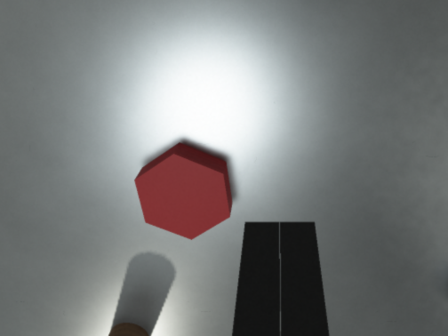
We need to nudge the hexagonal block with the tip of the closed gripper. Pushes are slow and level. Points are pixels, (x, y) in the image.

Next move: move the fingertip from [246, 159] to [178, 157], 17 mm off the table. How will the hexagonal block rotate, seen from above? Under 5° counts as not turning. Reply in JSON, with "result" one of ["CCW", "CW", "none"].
{"result": "CCW"}
